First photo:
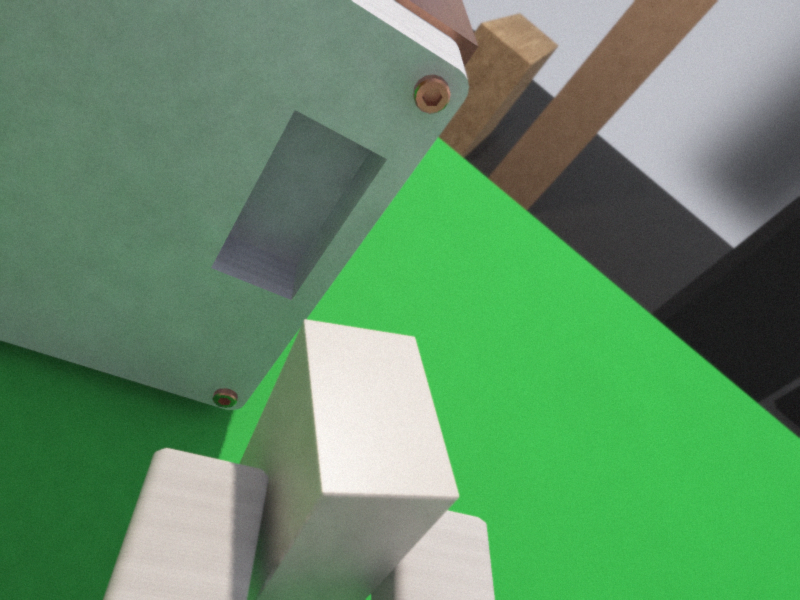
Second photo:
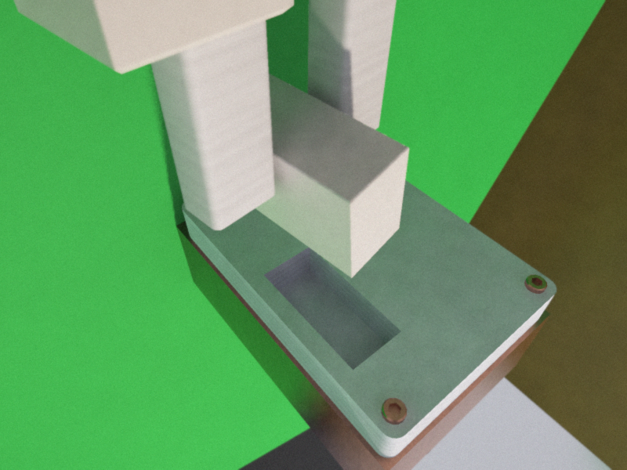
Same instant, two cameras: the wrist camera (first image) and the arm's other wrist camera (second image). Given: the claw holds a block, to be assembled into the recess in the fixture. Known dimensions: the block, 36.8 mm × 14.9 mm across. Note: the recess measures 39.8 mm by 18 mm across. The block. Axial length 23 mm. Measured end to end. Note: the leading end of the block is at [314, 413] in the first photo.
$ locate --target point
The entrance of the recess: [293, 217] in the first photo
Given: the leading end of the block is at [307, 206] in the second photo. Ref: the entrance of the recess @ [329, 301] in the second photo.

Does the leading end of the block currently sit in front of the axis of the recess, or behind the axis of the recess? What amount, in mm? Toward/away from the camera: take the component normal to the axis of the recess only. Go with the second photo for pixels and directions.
in front, 5.2 mm

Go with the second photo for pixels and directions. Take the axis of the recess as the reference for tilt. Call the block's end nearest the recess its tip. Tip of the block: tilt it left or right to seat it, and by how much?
Left by 4°

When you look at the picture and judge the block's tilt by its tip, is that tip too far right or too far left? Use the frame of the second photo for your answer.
The tip is too far right.

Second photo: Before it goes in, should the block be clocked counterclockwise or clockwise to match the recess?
clockwise

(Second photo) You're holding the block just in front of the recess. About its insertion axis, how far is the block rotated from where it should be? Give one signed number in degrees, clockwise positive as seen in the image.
-8°

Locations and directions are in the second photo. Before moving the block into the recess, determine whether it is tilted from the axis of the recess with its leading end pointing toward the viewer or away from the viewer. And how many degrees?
away, 8°
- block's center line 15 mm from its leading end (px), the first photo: [325, 511]
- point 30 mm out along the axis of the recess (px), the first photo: [274, 331]
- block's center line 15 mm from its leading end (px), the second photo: [300, 156]
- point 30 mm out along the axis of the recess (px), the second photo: [332, 230]
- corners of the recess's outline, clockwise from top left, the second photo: [263, 274], [309, 246], [401, 331], [352, 370]
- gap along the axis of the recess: 42.8 mm
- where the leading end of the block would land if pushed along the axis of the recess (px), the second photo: [308, 316]
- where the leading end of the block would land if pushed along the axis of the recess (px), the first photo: [329, 233]

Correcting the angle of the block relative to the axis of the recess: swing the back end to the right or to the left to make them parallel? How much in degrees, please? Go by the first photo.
left, 9°

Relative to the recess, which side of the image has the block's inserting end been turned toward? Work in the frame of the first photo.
Left
